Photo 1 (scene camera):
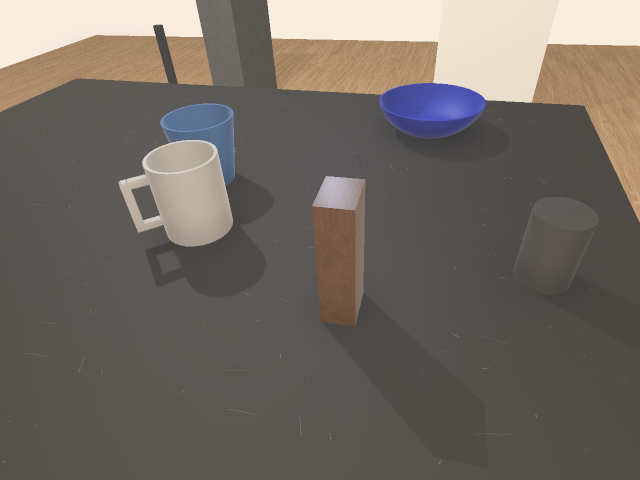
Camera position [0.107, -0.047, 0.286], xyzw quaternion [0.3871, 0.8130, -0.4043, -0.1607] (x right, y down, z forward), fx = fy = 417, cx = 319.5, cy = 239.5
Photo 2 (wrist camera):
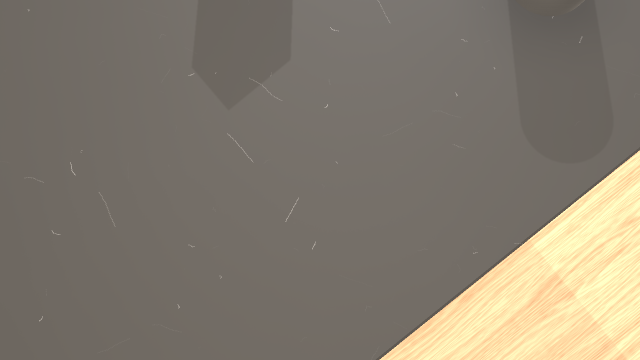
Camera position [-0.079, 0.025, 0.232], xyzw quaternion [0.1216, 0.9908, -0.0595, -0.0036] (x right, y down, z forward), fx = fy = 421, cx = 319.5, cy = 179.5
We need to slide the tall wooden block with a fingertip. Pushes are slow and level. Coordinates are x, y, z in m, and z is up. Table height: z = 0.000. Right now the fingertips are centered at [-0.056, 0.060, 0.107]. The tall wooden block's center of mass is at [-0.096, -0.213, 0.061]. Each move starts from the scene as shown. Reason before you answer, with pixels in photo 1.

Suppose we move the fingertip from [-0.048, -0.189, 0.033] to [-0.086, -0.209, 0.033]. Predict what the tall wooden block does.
Center of mass: [341, 255]
Path: [327, 328] to [339, 289]
Looking along the push, its line passes 0.001 m left of the center of mass.
That leaves almost no lever to turn it.
Answer: It slides along with almost no turn.

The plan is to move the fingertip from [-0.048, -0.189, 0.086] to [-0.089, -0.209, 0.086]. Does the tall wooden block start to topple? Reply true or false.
Center of mass: [341, 255]
Path: [325, 277] to [339, 237]
The push is 0.086 m up, and the edge of the base is 0.021 m past the center of mass.
Tipping takes table friction over about 0.2, and most tables have more.
Answer: true

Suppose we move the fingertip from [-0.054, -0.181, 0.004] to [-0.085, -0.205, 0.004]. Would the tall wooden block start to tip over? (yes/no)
Center of mass: [341, 255]
Path: [341, 351] to [342, 313]
The push is 0.004 m up, and the edge of the base is 0.022 m past the center of mass.
Tipping takes table friction over about 5.5, and most tables have less.
Answer: no

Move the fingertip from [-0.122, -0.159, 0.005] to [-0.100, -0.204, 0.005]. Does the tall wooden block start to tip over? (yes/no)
Center of mass: [341, 255]
Path: [409, 313] to [353, 304]
The push is 0.005 m up, and the edge of the base is 0.016 m past the center of mass.
Tipping takes table friction over about 3.2, and most tables have less.
Answer: no

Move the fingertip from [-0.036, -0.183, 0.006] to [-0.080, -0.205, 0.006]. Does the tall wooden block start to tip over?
Center of mass: [341, 255]
Path: [325, 363] to [338, 316]
The push is 0.006 m up, and the edge of the base is 0.021 m past the center of mass.
Tipping takes table friction over about 3.5, and most tables have less.
Answer: No
